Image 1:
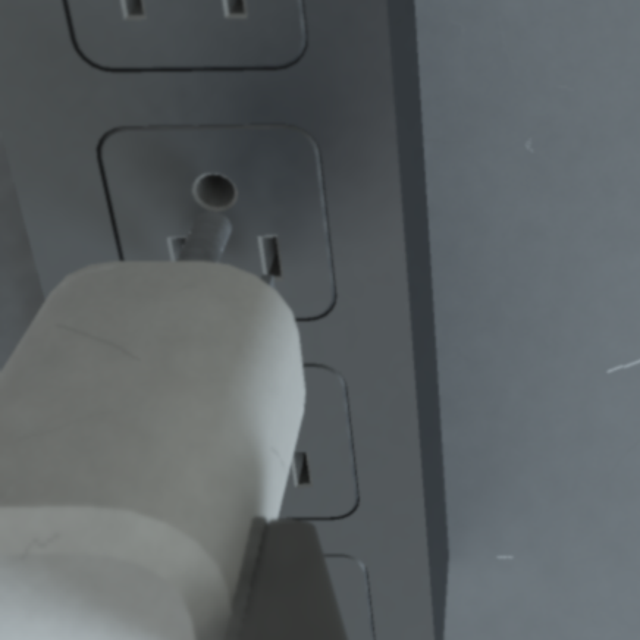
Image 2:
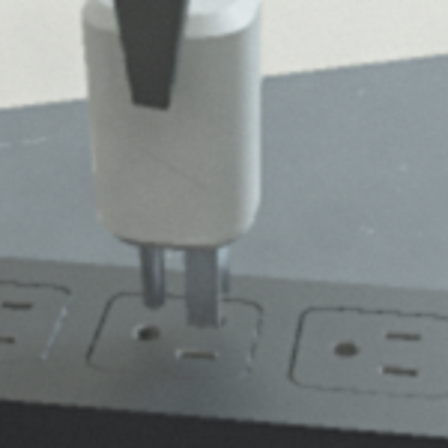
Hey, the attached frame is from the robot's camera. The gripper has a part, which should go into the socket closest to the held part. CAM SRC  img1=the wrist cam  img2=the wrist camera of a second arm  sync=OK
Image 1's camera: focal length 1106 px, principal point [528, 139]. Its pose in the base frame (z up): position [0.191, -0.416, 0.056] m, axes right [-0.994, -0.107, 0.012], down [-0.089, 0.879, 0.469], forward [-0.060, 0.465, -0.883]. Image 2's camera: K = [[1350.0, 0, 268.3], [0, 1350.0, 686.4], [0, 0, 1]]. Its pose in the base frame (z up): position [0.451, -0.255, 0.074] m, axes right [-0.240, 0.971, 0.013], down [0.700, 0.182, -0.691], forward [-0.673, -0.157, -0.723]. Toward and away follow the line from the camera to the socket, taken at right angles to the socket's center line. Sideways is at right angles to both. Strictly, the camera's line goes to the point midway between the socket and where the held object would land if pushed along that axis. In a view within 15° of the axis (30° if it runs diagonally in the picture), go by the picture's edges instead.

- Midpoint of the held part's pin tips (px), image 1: [219, 261]
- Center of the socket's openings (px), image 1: [221, 228]
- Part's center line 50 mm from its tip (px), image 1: [96, 558]
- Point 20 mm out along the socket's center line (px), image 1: [183, 316]
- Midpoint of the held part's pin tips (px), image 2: [183, 306]
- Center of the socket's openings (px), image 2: [176, 334]
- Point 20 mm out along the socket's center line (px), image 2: [172, 242]
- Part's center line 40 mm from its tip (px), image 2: [175, 105]
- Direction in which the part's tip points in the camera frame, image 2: [-0.01, 0.69, 0.72]
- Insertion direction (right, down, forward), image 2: [-0.01, 0.69, 0.72]
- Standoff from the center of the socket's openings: 6 mm
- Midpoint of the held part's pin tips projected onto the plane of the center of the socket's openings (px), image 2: [184, 332]
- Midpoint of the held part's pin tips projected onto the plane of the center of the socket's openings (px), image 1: [229, 237]
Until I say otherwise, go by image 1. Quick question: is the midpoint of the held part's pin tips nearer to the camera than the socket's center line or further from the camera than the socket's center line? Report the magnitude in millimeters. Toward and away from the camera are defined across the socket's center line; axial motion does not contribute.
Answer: Further, 1 mm
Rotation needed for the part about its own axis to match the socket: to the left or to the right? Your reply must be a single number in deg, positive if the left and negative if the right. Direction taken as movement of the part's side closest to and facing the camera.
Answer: 1
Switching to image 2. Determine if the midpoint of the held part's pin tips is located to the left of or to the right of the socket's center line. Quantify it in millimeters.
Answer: Right, 2 mm
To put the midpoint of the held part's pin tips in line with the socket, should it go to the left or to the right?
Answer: Left
